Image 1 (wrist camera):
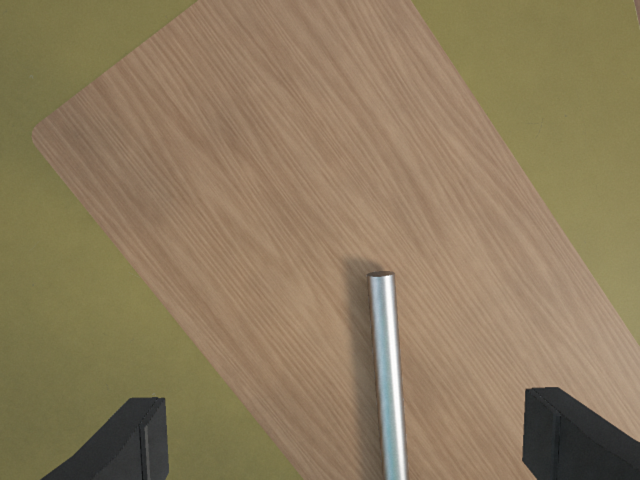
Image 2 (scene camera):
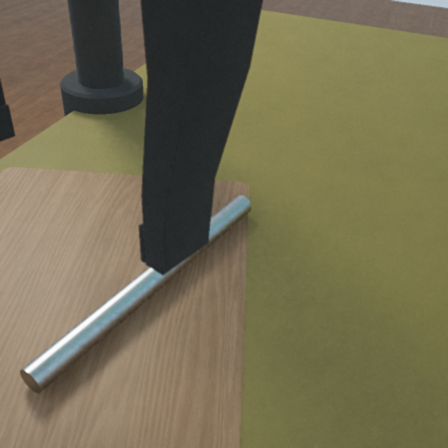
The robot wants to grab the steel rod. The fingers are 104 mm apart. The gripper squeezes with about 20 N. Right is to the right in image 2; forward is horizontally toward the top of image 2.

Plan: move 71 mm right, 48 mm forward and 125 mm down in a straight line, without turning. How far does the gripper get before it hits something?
About 144 mm
